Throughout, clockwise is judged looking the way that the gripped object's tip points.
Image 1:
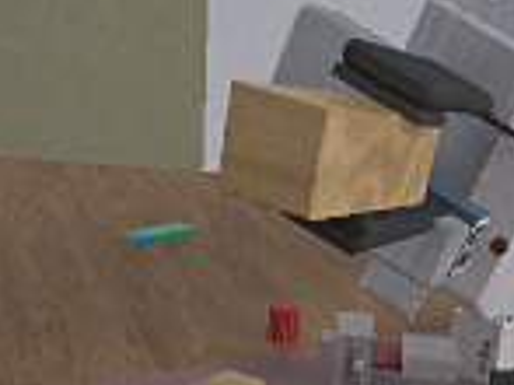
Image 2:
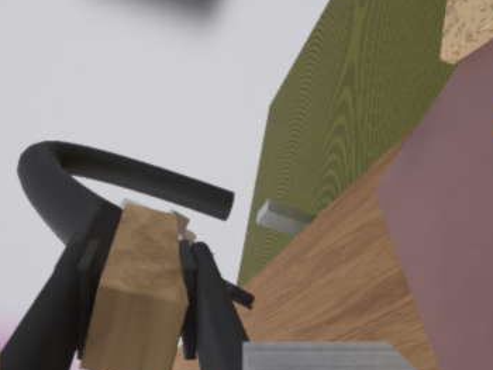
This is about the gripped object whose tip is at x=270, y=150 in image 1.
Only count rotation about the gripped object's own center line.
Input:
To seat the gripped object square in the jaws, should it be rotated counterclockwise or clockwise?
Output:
counterclockwise
